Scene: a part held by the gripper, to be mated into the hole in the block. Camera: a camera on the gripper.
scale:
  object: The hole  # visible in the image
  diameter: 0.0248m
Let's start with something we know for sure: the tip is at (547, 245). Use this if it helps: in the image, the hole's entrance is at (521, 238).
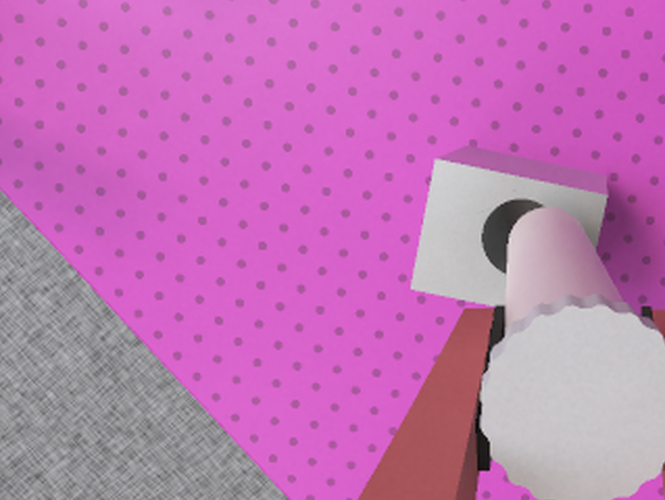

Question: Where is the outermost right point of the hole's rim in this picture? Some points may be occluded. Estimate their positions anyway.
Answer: (561, 238)
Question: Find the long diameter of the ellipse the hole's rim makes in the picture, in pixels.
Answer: 80 px
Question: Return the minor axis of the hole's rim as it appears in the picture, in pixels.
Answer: 78 px
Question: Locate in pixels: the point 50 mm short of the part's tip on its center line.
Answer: (556, 283)
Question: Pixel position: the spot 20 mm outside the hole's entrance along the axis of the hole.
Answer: (515, 251)
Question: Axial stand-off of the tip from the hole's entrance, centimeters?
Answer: Can't tell exactly when looking along the axis: about 0.3 to 3 cm. A side view would help.
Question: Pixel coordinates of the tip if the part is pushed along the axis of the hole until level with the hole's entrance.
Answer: (550, 237)
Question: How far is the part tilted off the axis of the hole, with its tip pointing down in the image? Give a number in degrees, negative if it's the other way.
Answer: +1
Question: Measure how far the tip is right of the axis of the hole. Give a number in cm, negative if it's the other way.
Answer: +0.9
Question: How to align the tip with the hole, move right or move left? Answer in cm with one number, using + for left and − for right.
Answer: +0.9
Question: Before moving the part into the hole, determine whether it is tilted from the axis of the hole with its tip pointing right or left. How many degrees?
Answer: Left, 6 degrees
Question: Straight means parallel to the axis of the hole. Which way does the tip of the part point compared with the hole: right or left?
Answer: Left
